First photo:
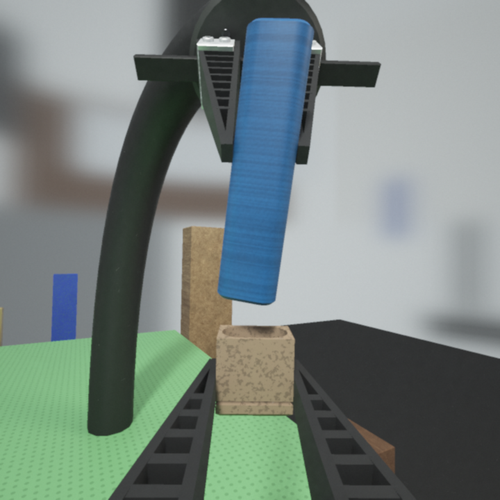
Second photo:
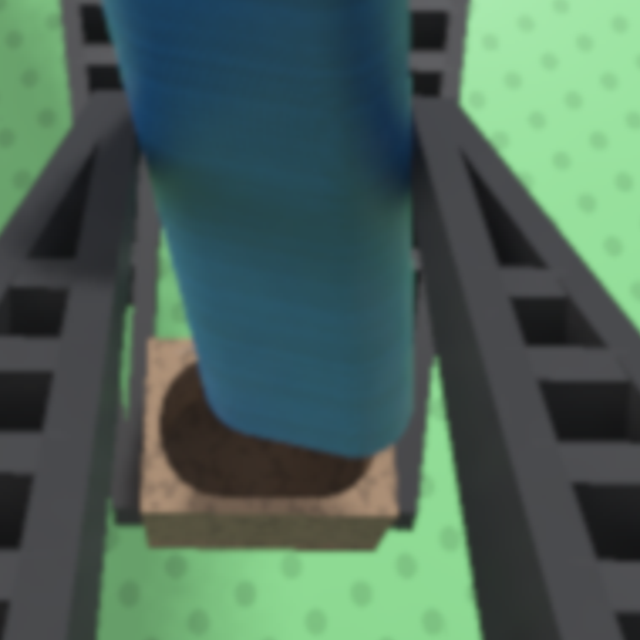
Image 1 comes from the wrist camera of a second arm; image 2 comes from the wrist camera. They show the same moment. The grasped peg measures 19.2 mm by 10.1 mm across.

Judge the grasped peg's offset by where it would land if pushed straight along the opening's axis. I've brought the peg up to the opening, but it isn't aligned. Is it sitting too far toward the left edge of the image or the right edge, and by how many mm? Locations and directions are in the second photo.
The right edge, 3.2 mm
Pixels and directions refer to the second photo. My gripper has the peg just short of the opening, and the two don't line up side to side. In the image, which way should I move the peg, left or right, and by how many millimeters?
Left, 3.2 mm
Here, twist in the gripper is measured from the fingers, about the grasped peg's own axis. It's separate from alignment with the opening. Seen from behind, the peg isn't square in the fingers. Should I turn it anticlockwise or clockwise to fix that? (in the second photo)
anticlockwise
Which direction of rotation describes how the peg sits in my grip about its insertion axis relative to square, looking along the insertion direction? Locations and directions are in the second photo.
Clockwise
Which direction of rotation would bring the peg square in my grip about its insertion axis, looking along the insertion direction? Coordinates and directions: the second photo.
Counterclockwise
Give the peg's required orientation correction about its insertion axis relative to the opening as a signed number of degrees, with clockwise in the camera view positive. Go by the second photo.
-12°
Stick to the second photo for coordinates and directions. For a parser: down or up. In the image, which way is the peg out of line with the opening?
up
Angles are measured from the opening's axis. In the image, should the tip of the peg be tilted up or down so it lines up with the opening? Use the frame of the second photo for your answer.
up
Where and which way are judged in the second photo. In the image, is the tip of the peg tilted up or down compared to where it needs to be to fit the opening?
down
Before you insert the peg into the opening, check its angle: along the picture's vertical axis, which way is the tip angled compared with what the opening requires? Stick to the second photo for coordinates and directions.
Down
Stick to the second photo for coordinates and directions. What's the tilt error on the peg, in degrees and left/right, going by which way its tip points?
6° right
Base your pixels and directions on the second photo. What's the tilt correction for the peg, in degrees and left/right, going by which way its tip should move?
6° left
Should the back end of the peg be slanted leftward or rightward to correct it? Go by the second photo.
It should be slanted rightward.
